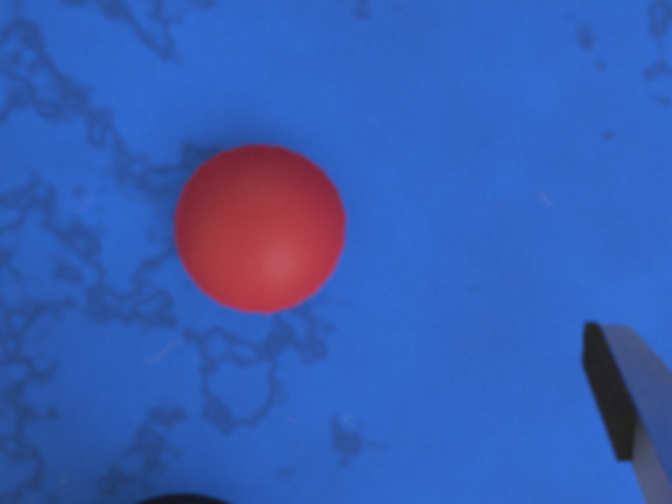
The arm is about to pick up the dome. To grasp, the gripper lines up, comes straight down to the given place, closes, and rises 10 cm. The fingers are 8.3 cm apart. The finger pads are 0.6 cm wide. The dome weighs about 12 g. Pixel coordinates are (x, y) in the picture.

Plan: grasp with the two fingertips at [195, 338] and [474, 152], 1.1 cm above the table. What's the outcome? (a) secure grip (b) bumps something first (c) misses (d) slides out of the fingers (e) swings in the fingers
d
